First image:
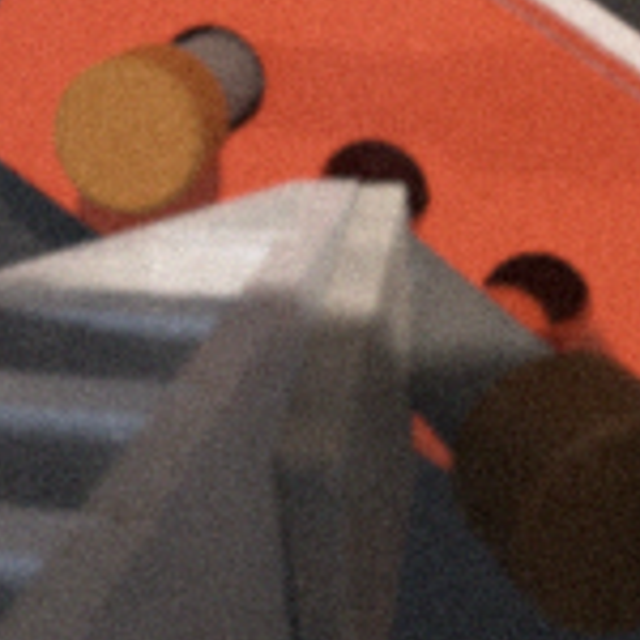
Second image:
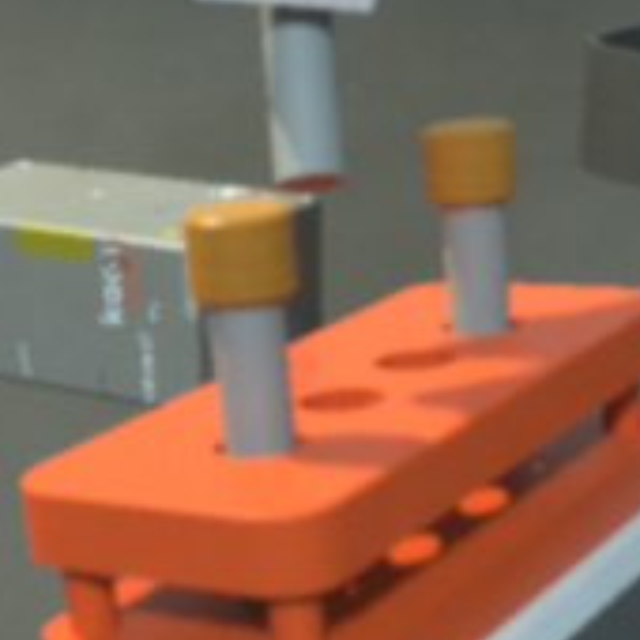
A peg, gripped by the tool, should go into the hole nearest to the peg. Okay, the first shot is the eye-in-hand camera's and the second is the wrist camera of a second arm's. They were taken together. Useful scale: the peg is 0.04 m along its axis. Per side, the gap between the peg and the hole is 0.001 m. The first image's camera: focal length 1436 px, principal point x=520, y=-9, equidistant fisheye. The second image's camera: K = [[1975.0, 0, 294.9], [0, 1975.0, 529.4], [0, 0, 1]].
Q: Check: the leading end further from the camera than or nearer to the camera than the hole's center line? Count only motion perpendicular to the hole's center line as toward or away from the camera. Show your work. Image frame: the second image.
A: The second image: leading end at x=310, y=182, hole at x=342, y=399
The first image: leading end at x=360, y=260, hole at x=372, y=195
Let g be the gap along the axis, d the offset away from the second image's camera, and s the offset to the right in the second image
s ≈ -1.3 mm
In the second image it looks 22.5 mm out along the axis: 0.96 g + 0.27 d = 22.5
In the first image it looks 1.3 mm across the axis (right is positive): 0.9 d + 0.43 s = 1.3
Solving: g = 22.9 mm, d = 2.1 mm
So: further

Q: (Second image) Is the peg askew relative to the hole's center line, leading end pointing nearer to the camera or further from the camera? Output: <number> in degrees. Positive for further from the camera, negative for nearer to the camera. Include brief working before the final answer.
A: If it were straight, the peg would be seen about 81° from end-on
It's seen about 104° from end-on
Its rear end leans 104 - 81 = 23° further from the camera, so its leading end points nearer to the camera
So: -23

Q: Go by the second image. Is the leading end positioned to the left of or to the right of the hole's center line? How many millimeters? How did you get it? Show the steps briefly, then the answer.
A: Leading end at x=310, y=182, hole at x=342, y=399
Gap along the axis ≈ 22.7 mm
Pushed straight in, it lands at x=329, y=395
Its miss has a component of 12.1 px to the left
Scale that way ≈ 9.43 px/mm
Offset = 12.1 / 9.43 = 1.3 mm
So: left, 1.3 mm
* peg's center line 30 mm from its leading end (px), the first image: x=541, y=440
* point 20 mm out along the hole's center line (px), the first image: x=335, y=265
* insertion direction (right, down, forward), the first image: [0.02, -0.10, 1.00]
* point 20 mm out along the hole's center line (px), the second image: x=326, y=211
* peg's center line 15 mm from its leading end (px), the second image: x=298, y=40
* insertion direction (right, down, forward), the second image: [0.09, 0.94, 0.33]
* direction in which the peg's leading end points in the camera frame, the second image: [0.08, 0.99, -0.08]
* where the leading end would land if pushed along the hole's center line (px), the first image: x=398, y=181

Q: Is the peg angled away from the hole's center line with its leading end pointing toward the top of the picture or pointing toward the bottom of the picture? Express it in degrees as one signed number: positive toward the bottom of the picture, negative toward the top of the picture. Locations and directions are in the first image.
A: -1
